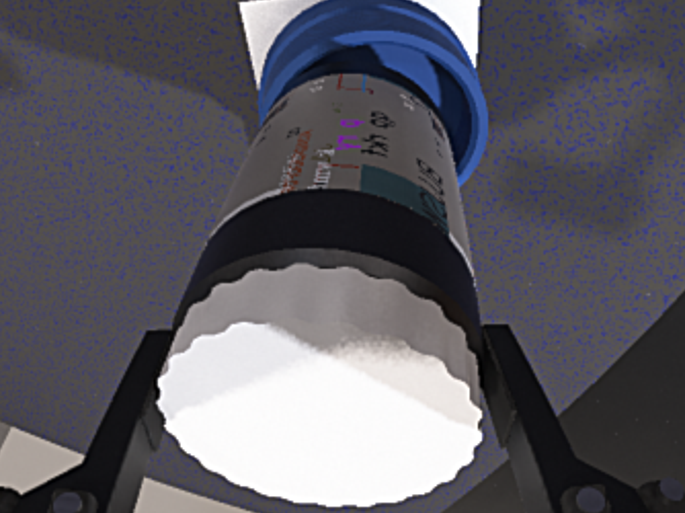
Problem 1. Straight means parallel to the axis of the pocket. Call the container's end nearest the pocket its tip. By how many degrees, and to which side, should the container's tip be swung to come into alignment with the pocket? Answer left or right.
5 degrees, left
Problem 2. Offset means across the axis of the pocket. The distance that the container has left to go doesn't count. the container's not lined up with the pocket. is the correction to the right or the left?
to the right
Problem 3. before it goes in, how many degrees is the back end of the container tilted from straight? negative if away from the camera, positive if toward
+9°
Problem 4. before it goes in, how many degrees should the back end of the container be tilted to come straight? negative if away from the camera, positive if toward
-9°
